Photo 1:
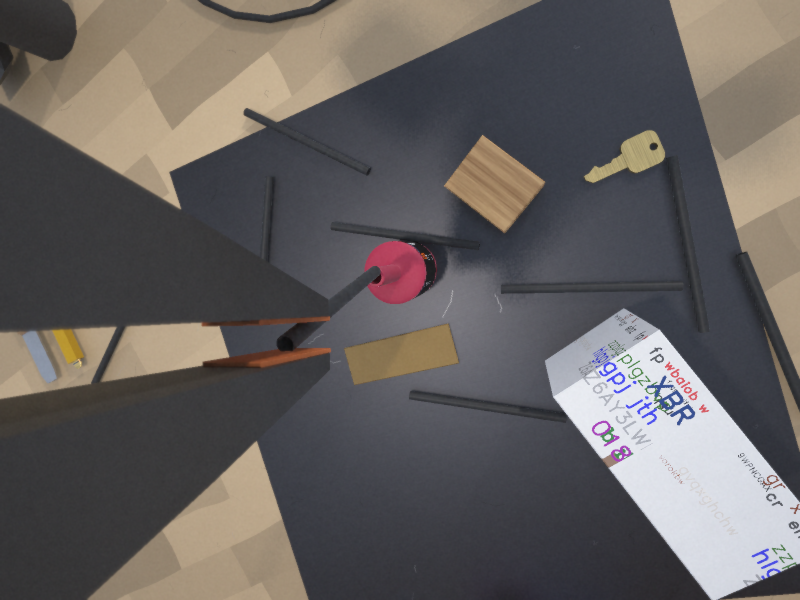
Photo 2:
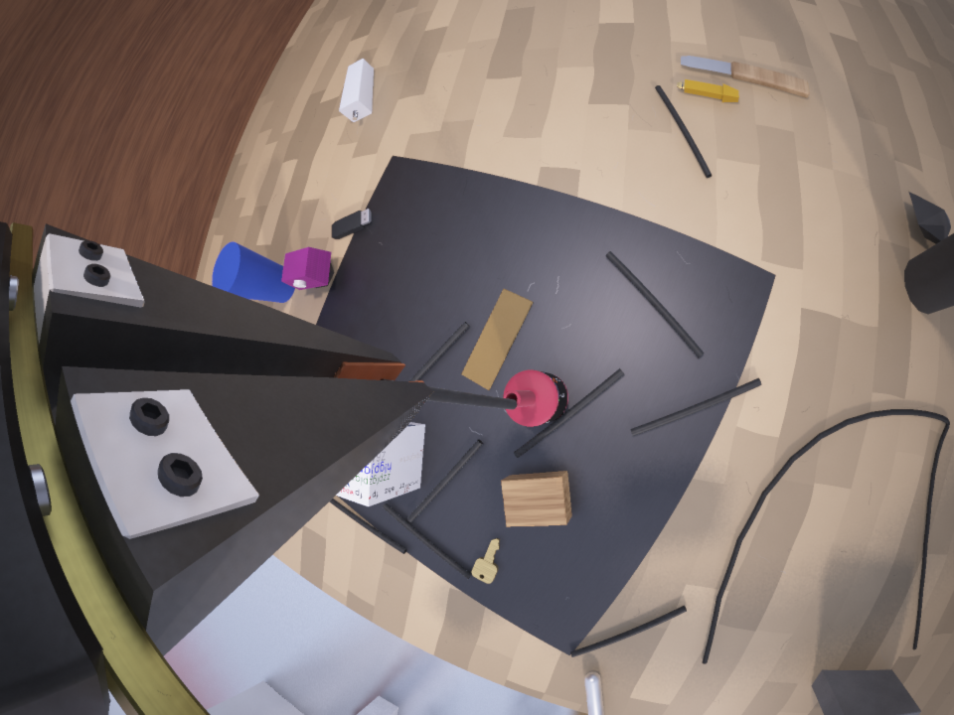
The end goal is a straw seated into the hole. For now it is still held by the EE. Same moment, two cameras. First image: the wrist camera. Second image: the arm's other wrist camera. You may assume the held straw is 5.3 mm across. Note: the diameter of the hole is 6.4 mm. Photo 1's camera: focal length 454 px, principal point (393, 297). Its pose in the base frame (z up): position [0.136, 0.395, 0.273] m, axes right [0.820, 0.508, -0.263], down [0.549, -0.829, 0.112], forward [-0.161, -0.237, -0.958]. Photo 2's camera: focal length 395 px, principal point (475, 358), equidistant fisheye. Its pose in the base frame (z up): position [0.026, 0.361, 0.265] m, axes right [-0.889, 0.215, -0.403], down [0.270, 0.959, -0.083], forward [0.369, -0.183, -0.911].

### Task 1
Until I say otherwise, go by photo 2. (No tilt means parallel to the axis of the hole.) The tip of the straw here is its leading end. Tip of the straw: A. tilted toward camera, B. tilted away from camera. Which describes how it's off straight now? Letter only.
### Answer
A
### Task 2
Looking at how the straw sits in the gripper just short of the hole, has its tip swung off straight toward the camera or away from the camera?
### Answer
Its tip has swung 8° toward the camera.
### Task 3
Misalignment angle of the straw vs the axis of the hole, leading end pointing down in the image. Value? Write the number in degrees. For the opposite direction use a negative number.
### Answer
5
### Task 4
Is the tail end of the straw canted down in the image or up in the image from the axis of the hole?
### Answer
up
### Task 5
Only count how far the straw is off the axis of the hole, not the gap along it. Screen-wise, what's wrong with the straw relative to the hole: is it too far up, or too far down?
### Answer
It's too far down on the screen.
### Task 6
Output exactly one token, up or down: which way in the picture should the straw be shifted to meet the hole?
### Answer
up
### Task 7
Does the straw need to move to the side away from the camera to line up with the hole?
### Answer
Yes
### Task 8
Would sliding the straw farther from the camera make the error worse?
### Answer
No
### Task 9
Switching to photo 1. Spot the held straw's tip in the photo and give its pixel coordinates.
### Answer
(375, 271)
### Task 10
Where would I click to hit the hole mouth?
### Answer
(374, 277)
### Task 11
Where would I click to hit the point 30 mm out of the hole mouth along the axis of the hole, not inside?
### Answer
(352, 282)
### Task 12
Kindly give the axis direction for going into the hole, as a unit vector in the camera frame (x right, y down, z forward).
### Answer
[0.26, -0.11, 0.96]
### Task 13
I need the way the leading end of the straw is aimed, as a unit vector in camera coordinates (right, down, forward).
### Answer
[0.22, -0.27, 0.94]
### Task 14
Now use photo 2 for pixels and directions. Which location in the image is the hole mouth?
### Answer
(511, 399)
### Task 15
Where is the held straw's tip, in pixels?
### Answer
(512, 404)
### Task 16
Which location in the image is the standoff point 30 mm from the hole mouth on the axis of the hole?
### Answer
(490, 399)
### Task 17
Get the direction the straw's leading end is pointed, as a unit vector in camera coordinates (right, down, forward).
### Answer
[0.52, 0.16, 0.84]
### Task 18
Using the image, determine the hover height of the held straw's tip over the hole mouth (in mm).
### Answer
2.9
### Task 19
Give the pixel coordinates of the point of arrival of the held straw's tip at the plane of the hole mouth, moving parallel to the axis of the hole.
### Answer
(514, 404)
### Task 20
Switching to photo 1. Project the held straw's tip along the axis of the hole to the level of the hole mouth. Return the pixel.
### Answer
(376, 271)
